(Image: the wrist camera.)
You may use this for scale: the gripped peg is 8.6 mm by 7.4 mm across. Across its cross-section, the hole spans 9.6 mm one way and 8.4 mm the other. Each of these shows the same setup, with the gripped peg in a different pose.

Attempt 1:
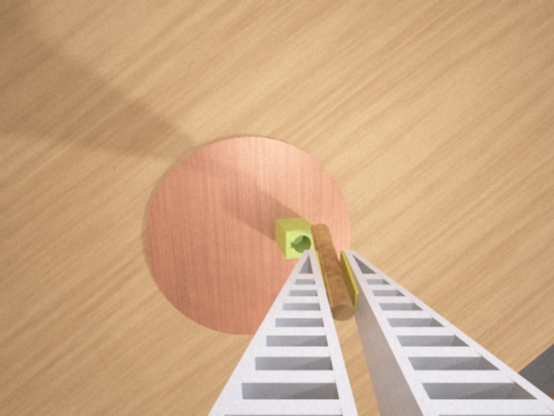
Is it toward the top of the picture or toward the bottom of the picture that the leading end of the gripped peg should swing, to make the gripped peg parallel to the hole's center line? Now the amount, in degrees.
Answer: Down, 15 degrees
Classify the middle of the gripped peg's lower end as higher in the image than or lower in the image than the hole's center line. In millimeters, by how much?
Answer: Higher, 6.5 mm
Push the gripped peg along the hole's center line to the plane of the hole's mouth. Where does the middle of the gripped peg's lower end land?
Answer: (319, 229)
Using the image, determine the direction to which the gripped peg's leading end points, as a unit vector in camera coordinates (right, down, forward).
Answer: [0.00, -0.44, 0.90]
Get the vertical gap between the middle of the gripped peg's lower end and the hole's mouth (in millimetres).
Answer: 1.1 mm

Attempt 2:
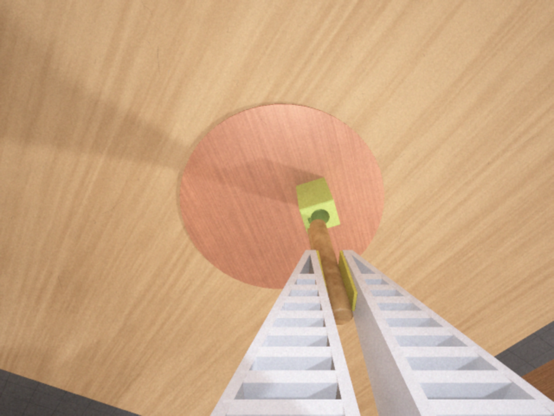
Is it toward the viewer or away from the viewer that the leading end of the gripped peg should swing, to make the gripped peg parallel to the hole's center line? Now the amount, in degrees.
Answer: Away, 3 degrees
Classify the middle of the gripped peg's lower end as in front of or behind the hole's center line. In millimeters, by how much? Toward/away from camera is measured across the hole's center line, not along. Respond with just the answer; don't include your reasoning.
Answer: Behind, 3.5 mm
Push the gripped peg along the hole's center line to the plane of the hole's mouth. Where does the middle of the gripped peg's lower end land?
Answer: (317, 225)
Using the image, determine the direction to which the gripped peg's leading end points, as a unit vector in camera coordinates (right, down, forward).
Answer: [-0.03, -0.52, 0.85]
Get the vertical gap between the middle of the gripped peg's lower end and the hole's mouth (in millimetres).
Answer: 0.3 mm

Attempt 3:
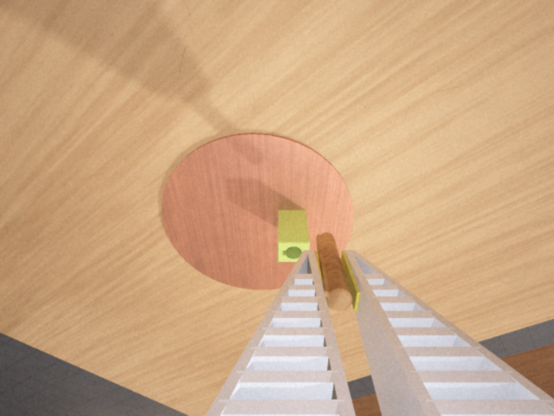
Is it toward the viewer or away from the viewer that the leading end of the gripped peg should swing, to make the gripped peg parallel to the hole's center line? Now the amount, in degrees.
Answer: Toward, 20 degrees
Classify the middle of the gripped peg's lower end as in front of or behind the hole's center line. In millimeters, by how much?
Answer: In front, 10.0 mm
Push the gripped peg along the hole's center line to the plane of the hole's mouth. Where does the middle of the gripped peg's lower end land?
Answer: (325, 233)
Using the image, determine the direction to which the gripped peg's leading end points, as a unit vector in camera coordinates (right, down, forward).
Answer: [0.08, -0.28, 0.96]
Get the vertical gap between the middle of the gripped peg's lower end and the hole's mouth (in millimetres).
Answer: 4.5 mm

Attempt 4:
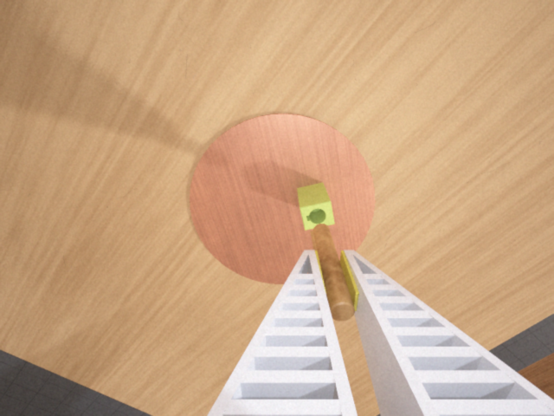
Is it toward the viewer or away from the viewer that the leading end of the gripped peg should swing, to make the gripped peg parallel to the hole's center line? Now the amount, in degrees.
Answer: 0 degrees
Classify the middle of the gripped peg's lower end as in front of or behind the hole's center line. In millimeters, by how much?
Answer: 0.0 mm
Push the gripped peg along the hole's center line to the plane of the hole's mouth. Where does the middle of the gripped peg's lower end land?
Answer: (317, 216)
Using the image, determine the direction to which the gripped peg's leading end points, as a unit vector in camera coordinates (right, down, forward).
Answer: [0.00, -0.44, 0.90]
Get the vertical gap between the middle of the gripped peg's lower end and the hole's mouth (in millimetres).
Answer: 14.4 mm

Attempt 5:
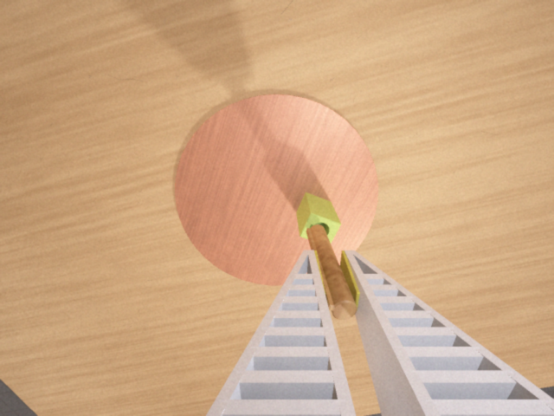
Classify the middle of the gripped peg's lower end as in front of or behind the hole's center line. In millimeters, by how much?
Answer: In front, 1.7 mm
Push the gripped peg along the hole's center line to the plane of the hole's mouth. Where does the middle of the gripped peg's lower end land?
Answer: (315, 228)
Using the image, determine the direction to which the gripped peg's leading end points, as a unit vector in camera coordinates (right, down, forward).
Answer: [-0.05, -0.42, 0.91]
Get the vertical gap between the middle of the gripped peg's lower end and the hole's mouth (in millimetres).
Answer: 3.0 mm

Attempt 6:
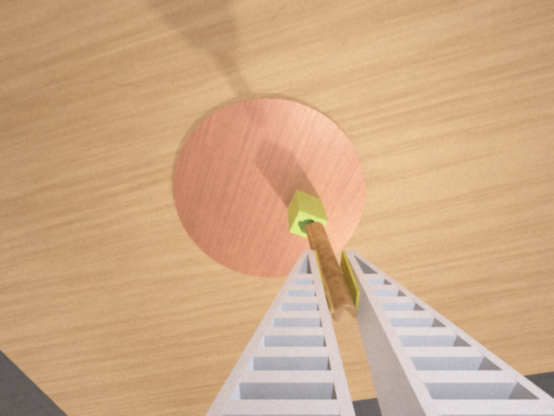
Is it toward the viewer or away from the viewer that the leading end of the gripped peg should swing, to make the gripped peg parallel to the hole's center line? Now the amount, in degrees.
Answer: Away, 3 degrees
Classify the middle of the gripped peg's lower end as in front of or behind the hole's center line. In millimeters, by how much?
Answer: In front, 4.7 mm
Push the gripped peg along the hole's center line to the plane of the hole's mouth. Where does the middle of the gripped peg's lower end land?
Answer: (313, 216)
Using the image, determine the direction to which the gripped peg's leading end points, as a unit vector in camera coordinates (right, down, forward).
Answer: [-0.06, -0.47, 0.88]
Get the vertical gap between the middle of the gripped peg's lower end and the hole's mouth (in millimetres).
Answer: 11.7 mm

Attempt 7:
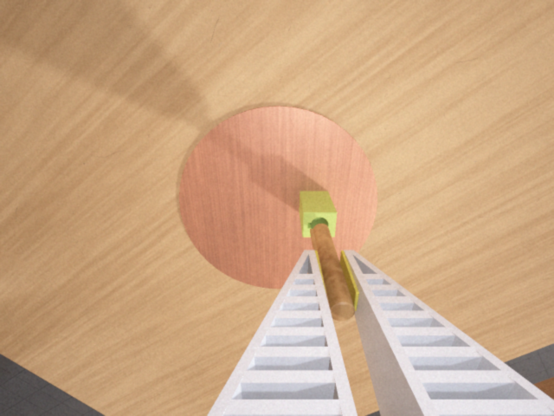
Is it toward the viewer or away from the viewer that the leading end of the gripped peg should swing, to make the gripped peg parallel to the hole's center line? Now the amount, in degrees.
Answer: 0 degrees
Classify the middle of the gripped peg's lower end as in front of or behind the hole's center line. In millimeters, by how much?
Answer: 0.0 mm
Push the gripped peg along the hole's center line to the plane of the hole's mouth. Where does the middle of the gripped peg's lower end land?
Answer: (319, 225)
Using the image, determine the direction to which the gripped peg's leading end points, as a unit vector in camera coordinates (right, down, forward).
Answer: [0.00, -0.44, 0.90]
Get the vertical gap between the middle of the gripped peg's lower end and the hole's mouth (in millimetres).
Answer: 4.7 mm

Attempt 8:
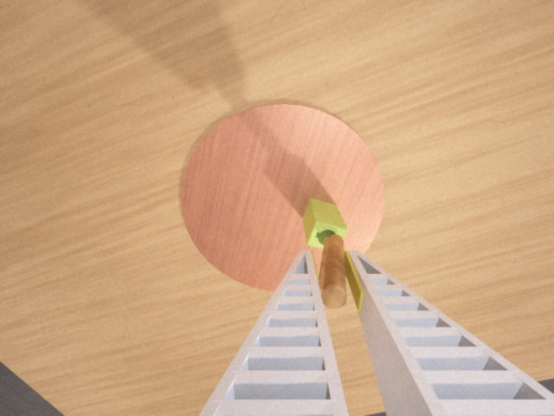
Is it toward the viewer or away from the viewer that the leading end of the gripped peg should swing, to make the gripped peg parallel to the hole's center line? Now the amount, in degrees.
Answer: Toward, 15 degrees
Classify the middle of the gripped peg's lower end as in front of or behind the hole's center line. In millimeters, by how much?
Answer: Behind, 1.8 mm
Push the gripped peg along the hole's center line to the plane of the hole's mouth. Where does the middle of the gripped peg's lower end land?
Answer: (334, 239)
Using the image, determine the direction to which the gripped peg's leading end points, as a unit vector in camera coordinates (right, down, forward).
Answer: [0.19, -0.24, 0.95]
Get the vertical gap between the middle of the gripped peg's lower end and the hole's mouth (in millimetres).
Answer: 2.5 mm
